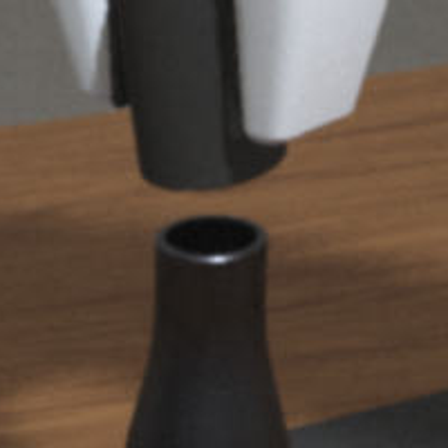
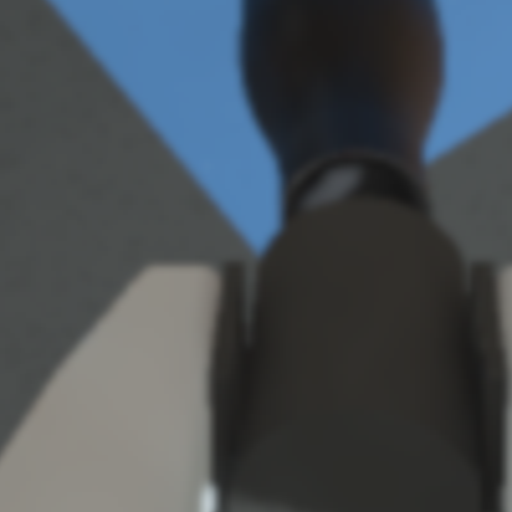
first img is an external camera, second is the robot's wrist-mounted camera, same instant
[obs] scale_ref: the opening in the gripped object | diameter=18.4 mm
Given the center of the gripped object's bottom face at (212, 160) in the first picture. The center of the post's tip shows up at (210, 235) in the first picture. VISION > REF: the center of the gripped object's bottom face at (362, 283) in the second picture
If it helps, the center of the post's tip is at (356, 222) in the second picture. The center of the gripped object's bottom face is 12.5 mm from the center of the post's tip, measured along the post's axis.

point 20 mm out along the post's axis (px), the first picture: (213, 113)
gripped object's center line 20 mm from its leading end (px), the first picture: (197, 35)
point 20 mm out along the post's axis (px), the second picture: (364, 324)
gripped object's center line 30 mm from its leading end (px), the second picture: (355, 503)
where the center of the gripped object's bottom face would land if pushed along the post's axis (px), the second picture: (356, 222)
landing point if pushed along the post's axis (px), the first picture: (211, 236)
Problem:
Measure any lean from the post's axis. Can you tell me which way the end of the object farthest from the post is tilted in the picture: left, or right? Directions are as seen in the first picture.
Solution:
Left
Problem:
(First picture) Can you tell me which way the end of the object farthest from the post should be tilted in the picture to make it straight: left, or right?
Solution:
Right
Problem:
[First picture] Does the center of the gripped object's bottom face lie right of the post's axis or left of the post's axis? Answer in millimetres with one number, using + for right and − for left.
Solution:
0
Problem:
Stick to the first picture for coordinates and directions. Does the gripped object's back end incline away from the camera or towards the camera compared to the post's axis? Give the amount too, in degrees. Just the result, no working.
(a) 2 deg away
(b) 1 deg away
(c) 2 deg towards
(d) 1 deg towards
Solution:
c
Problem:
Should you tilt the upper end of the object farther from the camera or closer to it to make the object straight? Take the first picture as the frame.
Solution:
farther
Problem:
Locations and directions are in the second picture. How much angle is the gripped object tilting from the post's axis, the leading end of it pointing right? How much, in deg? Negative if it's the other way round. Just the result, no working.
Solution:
+4
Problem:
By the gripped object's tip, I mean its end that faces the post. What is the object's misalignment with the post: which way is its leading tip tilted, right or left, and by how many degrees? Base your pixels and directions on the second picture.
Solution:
Right, 4 degrees
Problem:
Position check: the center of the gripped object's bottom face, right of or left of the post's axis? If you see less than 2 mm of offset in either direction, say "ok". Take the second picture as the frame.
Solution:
ok
